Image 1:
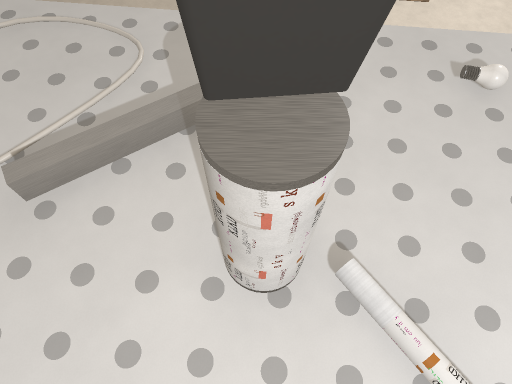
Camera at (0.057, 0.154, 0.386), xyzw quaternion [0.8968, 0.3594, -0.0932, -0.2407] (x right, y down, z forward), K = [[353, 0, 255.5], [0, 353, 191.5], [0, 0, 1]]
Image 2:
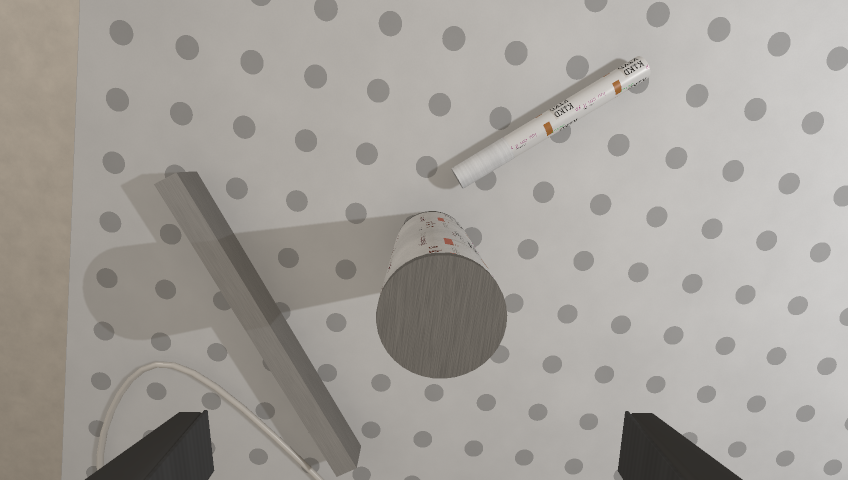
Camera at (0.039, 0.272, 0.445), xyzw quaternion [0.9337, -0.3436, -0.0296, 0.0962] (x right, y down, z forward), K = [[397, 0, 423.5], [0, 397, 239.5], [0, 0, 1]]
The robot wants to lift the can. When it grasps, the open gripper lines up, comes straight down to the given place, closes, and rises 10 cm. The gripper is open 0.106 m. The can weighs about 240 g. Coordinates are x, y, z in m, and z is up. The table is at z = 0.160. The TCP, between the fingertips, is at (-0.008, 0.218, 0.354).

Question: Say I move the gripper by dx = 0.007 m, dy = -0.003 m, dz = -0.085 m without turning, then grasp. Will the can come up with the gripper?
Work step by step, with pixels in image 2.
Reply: Open fingertips: (320, 310) and (547, 311)
Their height above the table: 0.110 m
Way in: clear.
The fingers overlap it by 0.024 m from their tips.
Width at the pads: 0.052 m
Once gripped, the pads press on it head-on.
Weight: about 240 g
Center of mass: (435, 272), 0.006 m horizontally from the middle of where it's gripped
The pads can hold that.
Answer: Yes
